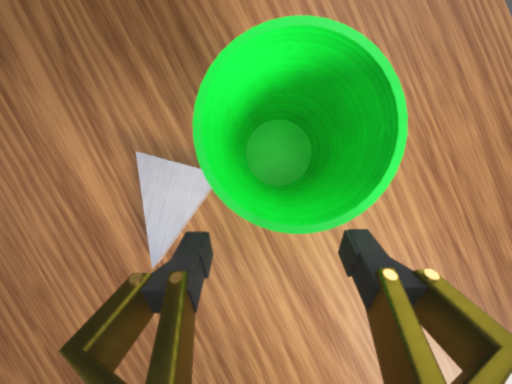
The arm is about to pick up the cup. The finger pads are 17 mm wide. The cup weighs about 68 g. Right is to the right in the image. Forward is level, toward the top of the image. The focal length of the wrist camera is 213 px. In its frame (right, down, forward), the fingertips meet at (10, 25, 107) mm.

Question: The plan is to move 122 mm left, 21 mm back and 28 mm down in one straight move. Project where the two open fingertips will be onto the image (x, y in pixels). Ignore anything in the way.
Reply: (33, 261) and (132, 259)

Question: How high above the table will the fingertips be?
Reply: 38 mm

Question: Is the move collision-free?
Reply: Yes.

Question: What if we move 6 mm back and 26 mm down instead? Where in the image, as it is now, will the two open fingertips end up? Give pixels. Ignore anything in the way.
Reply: (220, 239) and (324, 238)

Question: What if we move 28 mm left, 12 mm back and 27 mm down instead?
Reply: (176, 249) and (278, 247)

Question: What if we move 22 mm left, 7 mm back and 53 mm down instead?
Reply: (197, 230) and (283, 229)

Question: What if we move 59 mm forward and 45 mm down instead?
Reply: (224, 139) and (318, 137)

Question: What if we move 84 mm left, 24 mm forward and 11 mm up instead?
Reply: (19, 198) and (163, 196)
